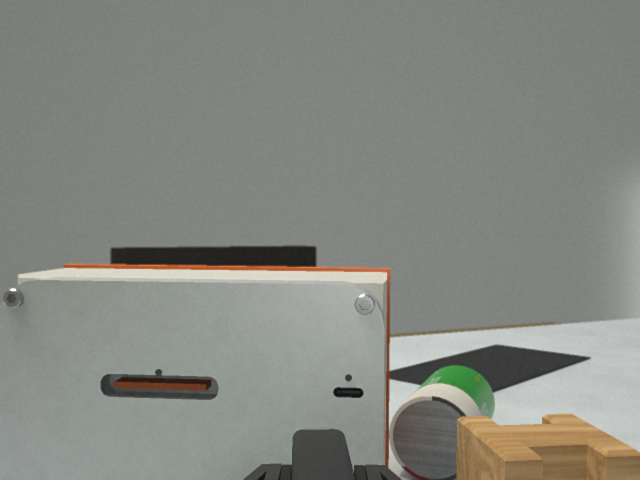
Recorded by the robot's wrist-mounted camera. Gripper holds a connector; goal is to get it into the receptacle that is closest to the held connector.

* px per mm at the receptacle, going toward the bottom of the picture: 3.5
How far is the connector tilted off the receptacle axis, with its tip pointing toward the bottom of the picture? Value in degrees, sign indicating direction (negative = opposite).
1
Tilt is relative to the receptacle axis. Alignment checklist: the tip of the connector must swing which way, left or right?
right
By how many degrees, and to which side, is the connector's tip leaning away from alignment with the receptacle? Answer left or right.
8 degrees, left
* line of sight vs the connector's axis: 16 degrees
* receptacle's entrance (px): (348, 392)
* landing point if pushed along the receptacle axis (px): (332, 391)
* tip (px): (317, 432)
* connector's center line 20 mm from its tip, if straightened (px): (307, 462)
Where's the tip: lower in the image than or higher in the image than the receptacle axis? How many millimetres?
0.3 mm higher
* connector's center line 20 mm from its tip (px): (320, 461)
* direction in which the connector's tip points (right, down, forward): [-0.03, -0.01, 1.00]
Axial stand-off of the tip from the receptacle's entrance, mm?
Unclear when looking along the axis: probably 36 to 58 mm. A side view would help.
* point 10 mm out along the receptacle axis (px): (346, 401)
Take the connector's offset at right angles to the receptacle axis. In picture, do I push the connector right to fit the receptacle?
Yes
